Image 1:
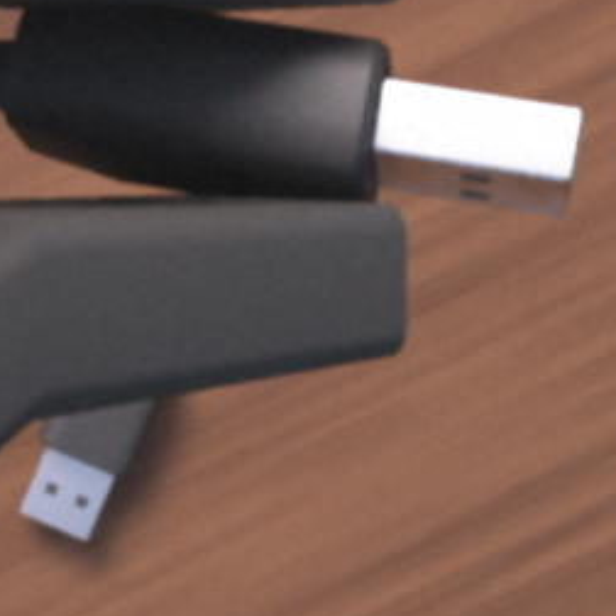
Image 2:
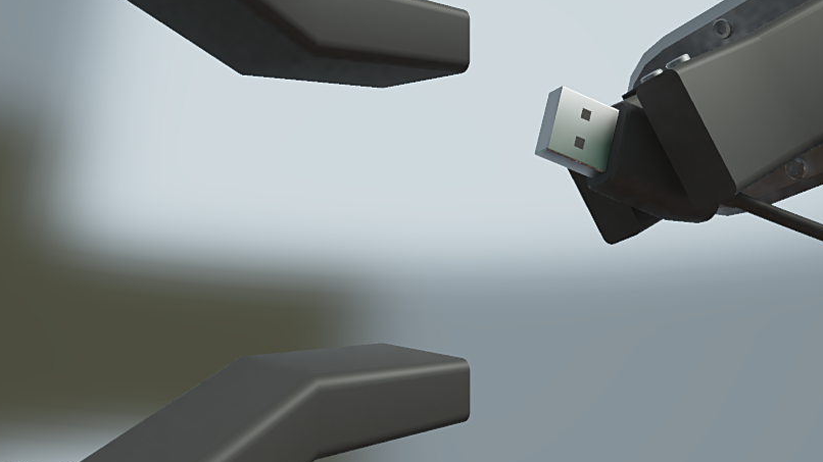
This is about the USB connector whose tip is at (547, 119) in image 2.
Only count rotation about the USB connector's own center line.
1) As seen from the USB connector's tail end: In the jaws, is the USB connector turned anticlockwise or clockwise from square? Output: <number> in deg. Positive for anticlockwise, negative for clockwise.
14
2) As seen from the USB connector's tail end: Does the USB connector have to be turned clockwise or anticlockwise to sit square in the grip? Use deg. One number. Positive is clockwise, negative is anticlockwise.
14
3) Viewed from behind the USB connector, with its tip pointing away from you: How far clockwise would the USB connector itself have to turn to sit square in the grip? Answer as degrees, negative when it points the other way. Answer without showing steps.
14
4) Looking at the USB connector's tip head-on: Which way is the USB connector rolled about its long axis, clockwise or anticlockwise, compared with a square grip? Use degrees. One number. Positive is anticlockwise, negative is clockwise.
-14
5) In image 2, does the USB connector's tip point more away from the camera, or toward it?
Toward
